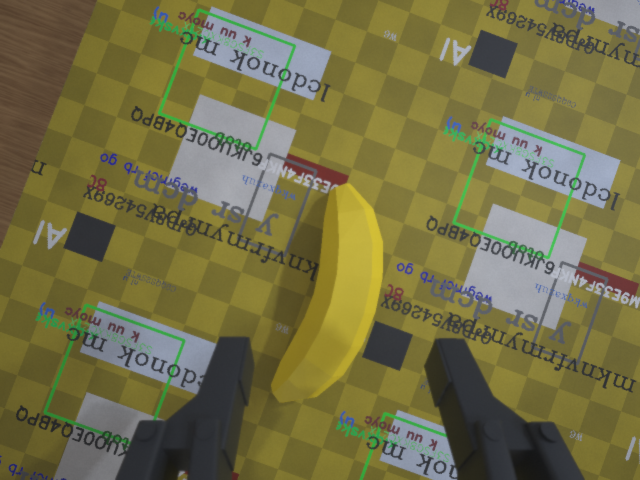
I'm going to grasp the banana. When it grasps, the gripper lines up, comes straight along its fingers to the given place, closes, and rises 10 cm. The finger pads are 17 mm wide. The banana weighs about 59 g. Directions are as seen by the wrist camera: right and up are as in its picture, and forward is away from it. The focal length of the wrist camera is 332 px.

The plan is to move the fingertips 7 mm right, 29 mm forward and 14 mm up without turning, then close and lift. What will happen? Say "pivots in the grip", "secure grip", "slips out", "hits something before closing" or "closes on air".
closes on air
